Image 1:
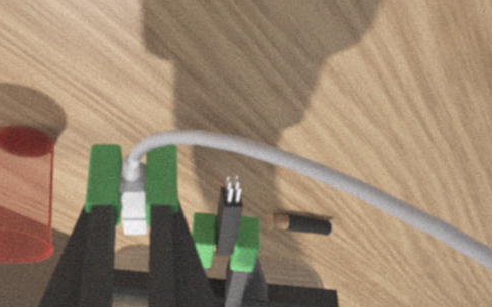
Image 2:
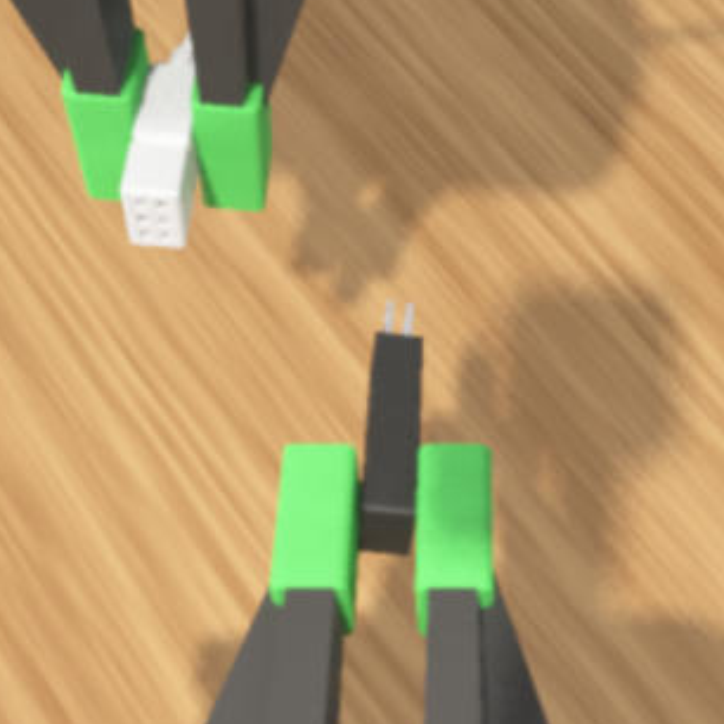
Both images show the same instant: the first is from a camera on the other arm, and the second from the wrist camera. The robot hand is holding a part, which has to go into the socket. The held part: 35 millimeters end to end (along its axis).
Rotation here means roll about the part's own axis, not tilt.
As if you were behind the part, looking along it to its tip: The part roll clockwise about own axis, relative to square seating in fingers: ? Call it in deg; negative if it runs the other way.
+9
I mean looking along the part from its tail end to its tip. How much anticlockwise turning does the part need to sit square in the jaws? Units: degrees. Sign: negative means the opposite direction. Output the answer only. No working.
+9
